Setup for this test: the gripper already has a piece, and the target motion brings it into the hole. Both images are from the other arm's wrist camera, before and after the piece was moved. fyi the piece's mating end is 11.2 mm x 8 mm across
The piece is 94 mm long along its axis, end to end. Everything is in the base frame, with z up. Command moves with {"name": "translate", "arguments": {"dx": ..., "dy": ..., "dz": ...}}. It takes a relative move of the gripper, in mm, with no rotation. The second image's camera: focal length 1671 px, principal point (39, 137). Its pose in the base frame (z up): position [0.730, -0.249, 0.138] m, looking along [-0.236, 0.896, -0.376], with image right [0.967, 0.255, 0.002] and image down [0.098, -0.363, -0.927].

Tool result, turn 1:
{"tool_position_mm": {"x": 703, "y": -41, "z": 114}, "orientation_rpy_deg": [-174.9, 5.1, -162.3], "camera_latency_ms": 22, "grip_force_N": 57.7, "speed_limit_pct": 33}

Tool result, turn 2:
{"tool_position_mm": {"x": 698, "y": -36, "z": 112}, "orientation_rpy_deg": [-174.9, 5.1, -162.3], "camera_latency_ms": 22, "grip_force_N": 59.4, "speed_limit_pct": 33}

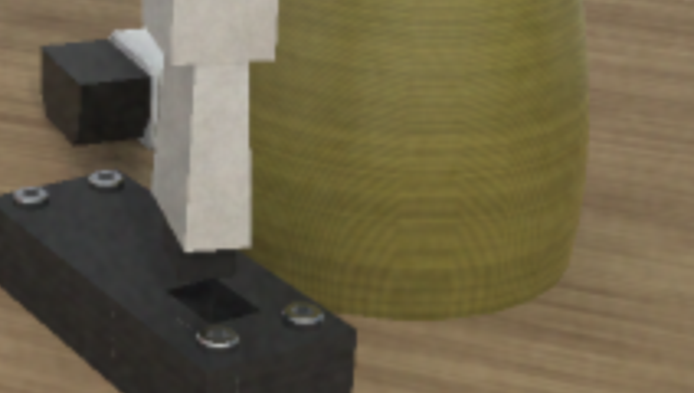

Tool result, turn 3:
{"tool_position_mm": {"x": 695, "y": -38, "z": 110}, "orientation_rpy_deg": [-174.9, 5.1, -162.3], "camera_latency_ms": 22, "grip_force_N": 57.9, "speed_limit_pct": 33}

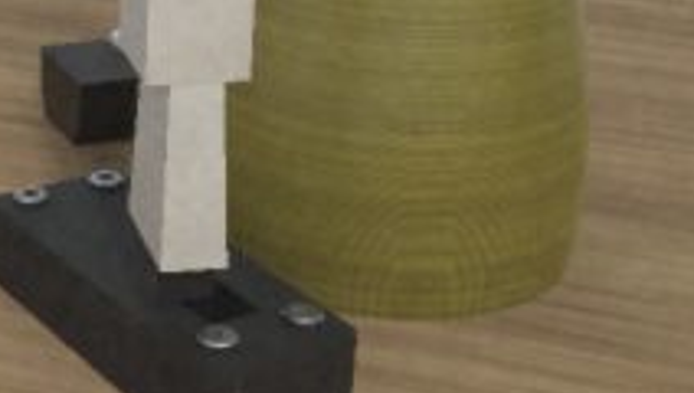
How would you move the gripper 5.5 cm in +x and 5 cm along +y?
{"name": "translate", "arguments": {"dx": 55, "dy": 50, "dz": 0}}

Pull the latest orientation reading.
[-174.9, 5.1, -162.3]

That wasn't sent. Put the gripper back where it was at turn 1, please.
{"name": "translate", "arguments": {"dx": 8, "dy": -3, "dz": 4}}

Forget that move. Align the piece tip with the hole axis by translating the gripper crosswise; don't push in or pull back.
{"name": "translate", "arguments": {"dx": 5, "dy": 5, "dz": 0}}
